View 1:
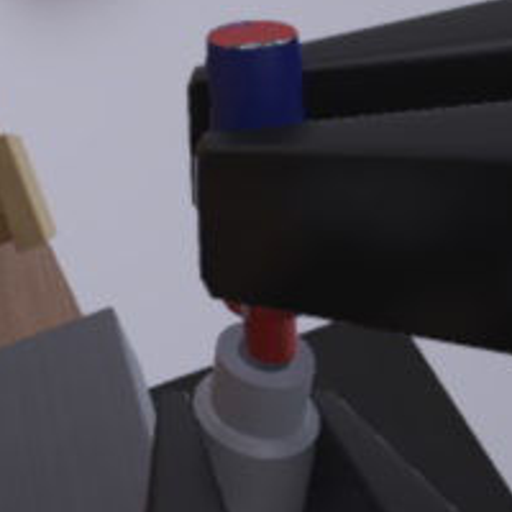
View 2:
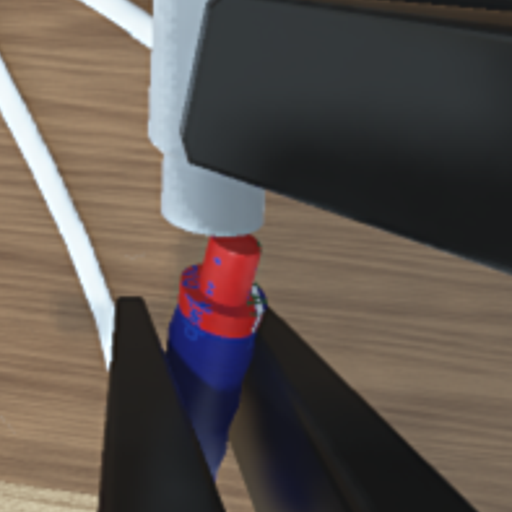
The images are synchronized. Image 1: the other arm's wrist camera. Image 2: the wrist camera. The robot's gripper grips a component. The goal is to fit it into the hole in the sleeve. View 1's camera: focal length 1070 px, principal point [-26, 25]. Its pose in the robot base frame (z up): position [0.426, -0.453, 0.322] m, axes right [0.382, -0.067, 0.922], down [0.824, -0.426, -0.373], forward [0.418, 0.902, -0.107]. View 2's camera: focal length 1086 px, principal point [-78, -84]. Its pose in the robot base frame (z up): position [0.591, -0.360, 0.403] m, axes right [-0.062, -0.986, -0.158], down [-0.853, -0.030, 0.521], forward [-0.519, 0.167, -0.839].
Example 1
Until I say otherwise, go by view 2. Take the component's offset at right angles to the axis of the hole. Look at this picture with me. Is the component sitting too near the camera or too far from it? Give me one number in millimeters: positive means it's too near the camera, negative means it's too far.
-0.8 mm
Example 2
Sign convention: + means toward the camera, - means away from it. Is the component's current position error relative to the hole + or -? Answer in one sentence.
The error is -.
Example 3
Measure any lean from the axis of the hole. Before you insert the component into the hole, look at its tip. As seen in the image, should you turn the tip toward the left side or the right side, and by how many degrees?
The left side, 10 degrees
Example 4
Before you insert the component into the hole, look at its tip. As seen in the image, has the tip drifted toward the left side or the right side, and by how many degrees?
The right side, 10 degrees
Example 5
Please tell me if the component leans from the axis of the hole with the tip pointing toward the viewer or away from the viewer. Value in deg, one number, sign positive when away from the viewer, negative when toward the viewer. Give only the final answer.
-6
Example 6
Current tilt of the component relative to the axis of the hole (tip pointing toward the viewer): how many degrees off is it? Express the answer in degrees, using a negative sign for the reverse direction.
6
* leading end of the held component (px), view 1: [271, 349]
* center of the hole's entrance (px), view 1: [264, 352]
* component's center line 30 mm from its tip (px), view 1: [253, 59]
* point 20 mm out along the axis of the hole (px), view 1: [291, 185]
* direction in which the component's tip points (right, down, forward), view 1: [0.13, 0.95, 0.28]
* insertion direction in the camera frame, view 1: [-0.01, 0.90, 0.43]
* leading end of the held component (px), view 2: [236, 240]
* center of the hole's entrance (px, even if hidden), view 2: [211, 214]
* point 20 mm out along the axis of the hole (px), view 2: [202, 404]
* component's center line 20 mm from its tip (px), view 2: [193, 406]
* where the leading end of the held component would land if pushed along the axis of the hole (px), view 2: [237, 214]
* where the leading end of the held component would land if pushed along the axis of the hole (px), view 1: [267, 370]
